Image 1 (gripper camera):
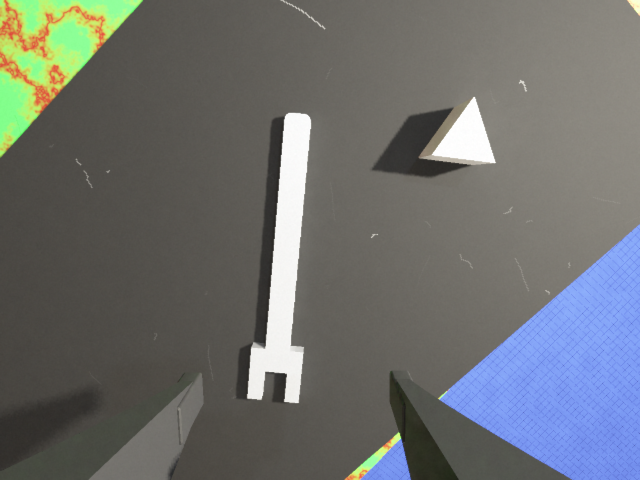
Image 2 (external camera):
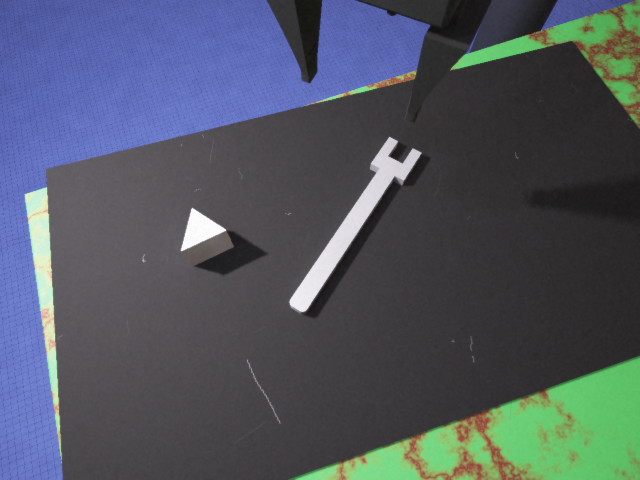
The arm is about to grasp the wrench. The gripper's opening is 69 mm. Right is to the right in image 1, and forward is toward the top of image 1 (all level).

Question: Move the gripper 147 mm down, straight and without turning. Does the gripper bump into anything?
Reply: No.
